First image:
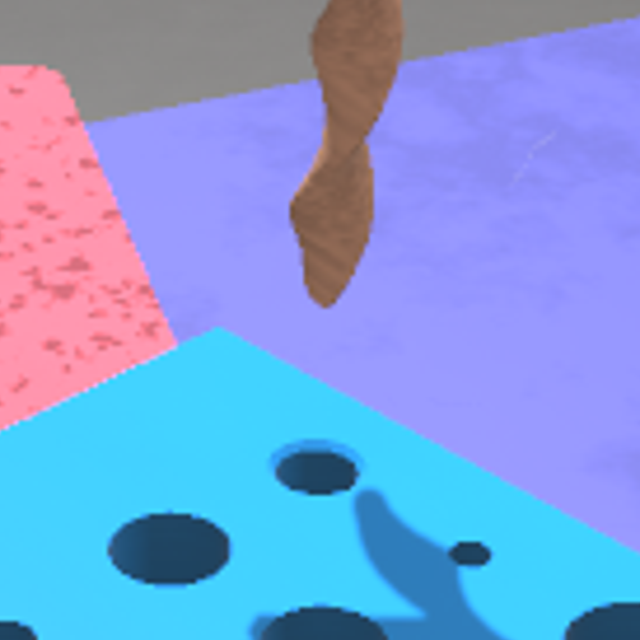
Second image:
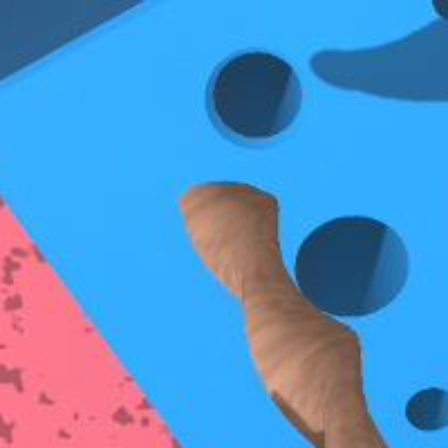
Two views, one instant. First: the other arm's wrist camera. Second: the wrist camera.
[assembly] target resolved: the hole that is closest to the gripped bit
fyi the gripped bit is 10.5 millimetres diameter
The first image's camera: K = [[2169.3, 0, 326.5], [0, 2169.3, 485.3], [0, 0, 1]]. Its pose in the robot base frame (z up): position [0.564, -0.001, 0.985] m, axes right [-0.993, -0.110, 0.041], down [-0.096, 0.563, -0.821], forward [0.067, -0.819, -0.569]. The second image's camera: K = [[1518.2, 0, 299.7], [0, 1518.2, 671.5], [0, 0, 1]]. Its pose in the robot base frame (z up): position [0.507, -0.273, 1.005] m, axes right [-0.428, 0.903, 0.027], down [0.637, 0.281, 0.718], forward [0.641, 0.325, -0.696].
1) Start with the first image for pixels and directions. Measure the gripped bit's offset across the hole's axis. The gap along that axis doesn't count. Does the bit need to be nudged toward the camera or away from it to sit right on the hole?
Toward it
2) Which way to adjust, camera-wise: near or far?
Near.
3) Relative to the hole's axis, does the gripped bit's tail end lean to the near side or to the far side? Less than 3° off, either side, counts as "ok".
Near side
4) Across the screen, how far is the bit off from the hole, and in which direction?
1 mm to the left
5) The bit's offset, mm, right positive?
-1 mm
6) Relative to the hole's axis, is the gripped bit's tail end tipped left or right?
Right
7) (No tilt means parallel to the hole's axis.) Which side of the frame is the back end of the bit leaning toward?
Right
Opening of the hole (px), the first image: [317, 466]
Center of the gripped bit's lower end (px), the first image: [321, 278]
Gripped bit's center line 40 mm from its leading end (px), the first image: [358, 28]
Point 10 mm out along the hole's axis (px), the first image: [320, 402]
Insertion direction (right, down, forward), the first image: [-0.04, 0.82, 0.57]
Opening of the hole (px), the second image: [257, 99]
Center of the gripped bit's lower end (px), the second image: [223, 200]
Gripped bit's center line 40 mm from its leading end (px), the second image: [340, 413]
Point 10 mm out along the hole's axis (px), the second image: [258, 138]
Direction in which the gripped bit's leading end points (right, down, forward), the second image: [-0.31, -0.70, 0.64]
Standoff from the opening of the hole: 26 mm
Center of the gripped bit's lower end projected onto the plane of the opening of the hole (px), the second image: [224, 93]
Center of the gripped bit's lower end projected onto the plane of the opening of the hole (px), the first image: [313, 449]
